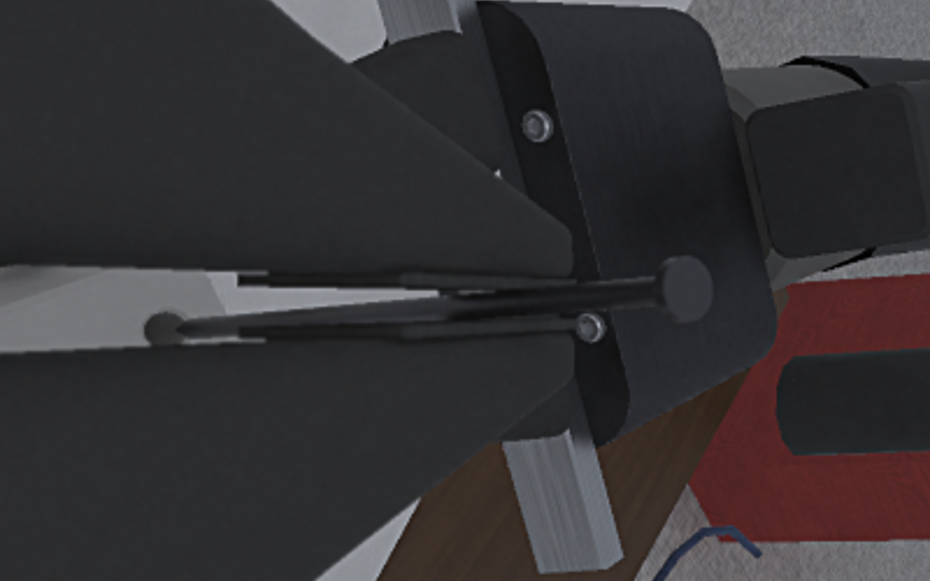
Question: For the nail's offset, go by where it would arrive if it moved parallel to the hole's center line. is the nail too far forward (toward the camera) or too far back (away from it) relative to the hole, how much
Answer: too far back, 0.7 mm

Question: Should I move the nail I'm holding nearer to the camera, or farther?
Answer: I should move it nearer.

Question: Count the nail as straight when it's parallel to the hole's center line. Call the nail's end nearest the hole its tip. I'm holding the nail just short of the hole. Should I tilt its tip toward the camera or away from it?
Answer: Away from the camera.

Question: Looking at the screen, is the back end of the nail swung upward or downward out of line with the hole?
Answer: upward
